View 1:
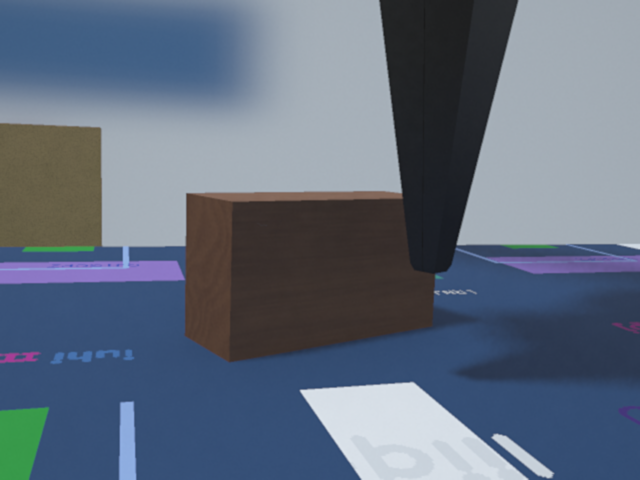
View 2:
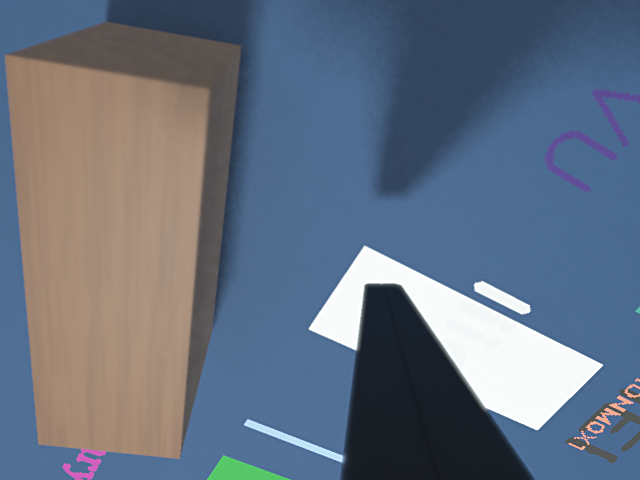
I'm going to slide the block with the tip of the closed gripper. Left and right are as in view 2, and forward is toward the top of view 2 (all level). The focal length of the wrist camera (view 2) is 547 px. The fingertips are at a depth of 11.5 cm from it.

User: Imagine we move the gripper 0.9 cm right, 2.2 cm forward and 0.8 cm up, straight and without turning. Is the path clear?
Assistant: Yes.
